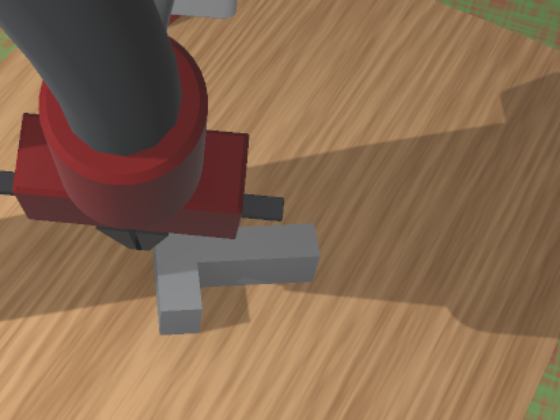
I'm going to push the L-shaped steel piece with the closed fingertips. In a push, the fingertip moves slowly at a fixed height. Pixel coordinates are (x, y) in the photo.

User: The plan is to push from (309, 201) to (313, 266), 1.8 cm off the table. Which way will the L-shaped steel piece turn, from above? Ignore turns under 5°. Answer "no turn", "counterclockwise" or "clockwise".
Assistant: clockwise

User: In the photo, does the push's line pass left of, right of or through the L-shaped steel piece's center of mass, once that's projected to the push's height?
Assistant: Right of it

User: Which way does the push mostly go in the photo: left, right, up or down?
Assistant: down
